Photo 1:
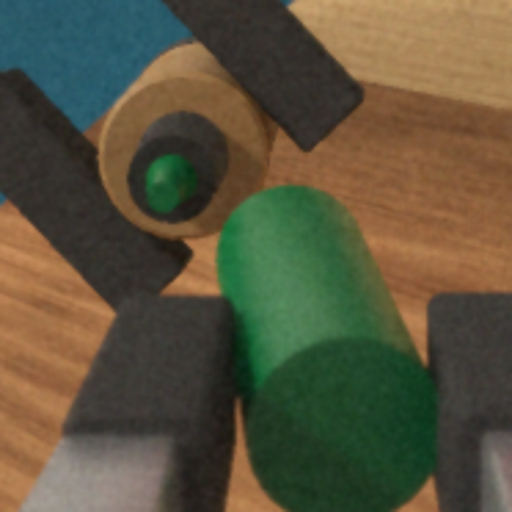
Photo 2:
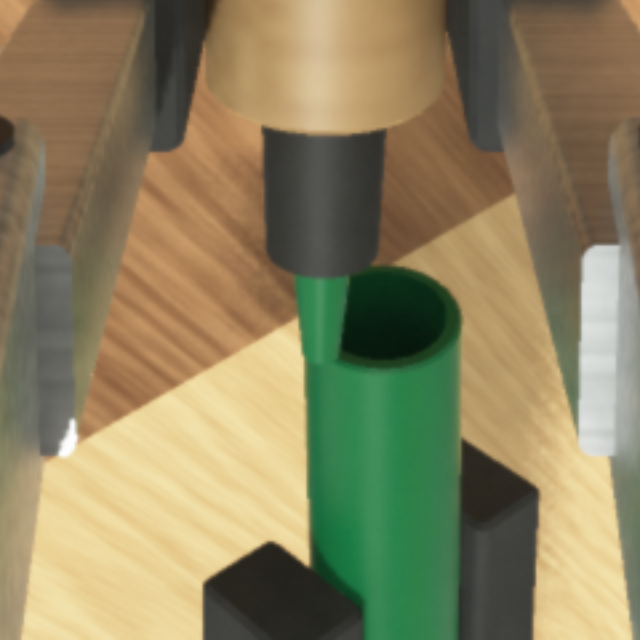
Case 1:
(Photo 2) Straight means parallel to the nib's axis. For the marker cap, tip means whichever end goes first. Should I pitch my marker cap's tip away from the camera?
Yes.
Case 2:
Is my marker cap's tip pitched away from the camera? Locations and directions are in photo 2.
No.
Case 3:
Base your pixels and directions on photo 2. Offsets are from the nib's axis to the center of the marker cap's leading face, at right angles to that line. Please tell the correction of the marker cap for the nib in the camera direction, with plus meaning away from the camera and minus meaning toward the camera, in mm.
-11.3 mm
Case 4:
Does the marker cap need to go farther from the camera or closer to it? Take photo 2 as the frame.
Closer to the camera, by 11.3 mm.
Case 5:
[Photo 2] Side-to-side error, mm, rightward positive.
4.8 mm
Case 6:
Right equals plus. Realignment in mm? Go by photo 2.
-4.8 mm
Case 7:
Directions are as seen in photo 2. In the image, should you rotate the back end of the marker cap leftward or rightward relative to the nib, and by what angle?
Leftward, 2°
